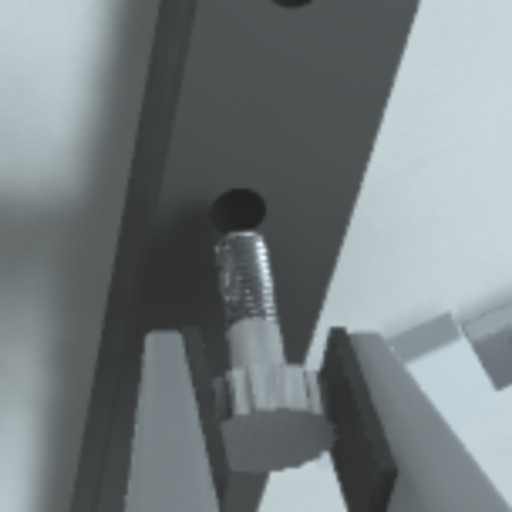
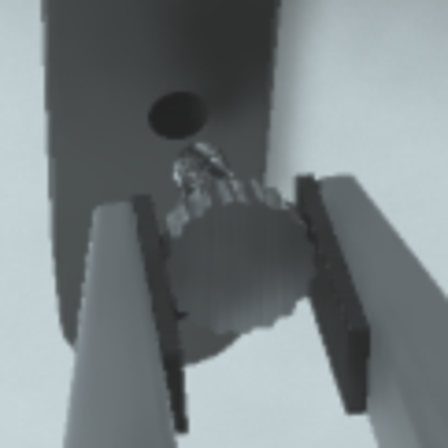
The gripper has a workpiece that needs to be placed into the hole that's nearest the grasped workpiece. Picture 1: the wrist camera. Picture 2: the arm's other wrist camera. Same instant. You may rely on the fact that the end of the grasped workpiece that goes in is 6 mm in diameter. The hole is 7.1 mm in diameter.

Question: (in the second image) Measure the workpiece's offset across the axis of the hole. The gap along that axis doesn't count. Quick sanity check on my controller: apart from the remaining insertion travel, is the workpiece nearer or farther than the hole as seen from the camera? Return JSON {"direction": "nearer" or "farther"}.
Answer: {"direction": "farther"}

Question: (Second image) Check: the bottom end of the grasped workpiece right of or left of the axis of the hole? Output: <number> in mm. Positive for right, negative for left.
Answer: 1.0

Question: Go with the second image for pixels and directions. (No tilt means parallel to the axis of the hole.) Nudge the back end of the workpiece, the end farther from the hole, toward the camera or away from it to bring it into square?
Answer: Away from it

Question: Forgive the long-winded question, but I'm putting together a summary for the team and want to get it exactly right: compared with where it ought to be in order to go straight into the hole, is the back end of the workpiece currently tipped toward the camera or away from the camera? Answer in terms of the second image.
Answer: Toward
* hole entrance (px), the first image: (237, 212)
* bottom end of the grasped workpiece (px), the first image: (241, 246)
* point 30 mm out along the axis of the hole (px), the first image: (282, 367)
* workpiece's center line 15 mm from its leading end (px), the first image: (256, 351)
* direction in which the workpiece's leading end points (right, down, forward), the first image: [-0.01, -0.81, 0.59]
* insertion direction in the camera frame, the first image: [-0.02, -0.60, 0.80]
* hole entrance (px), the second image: (178, 115)
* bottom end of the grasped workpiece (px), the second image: (199, 165)
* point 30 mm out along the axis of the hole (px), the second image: (221, 289)
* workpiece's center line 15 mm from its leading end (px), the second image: (220, 218)
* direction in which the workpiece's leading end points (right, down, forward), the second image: [0.02, -0.36, 0.93]
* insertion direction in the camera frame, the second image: [-0.02, -0.60, 0.80]
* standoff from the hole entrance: 8.8 mm
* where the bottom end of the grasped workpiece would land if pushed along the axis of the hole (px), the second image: (188, 120)
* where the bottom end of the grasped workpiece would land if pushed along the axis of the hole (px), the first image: (229, 206)
